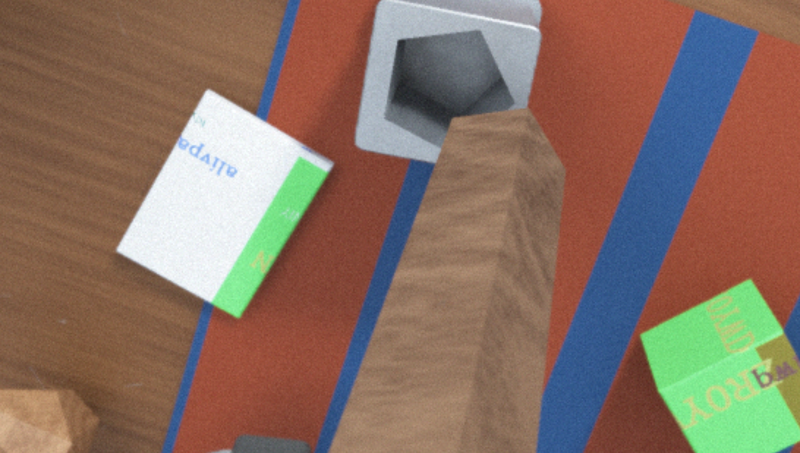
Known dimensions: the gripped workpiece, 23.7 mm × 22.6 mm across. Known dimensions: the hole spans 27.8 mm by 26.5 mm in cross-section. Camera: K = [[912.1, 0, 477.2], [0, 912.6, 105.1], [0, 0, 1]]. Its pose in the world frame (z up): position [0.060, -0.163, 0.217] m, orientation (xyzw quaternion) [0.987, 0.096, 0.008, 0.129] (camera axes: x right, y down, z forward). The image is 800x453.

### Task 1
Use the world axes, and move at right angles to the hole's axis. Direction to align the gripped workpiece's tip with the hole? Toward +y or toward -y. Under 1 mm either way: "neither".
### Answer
+y

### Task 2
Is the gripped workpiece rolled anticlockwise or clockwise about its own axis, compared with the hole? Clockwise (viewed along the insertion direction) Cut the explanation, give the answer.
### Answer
Anticlockwise

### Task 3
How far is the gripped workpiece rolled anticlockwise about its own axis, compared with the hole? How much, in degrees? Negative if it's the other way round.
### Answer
4

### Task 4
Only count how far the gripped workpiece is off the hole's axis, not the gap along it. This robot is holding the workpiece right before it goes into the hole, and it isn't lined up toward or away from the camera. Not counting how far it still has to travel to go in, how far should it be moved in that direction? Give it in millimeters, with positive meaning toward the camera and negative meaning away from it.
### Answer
+8.4 mm

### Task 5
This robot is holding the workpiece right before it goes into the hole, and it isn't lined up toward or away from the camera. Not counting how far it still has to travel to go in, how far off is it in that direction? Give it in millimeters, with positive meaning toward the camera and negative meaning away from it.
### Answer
-8.4 mm

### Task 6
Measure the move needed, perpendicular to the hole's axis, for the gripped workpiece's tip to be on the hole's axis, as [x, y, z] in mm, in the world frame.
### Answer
[-12.7, 6.7, 0.0]

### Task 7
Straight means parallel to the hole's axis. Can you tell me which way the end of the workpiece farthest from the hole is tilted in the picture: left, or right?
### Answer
Left

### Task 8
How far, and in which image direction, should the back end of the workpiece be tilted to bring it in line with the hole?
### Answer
7° to the right

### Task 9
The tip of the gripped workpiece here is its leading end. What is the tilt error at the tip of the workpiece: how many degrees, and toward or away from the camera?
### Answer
11° toward the camera

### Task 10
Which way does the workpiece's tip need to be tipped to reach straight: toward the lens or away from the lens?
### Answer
Away from the lens, by 11°.

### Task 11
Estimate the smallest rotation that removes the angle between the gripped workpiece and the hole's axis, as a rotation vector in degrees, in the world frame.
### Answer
[-12, 5, 0]
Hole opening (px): (446, 90)
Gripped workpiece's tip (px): (501, 159)
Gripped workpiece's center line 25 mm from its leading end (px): (483, 231)
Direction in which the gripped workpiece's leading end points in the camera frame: [0.14, -0.43, 0.89]
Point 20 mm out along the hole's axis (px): (441, 115)

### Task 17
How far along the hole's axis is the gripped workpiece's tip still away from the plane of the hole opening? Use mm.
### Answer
Hard to tell from nearly end-on: about 8 to 28 mm. A side view would settle it.
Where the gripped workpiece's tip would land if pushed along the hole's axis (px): (499, 131)
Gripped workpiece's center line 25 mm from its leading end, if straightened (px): (503, 207)
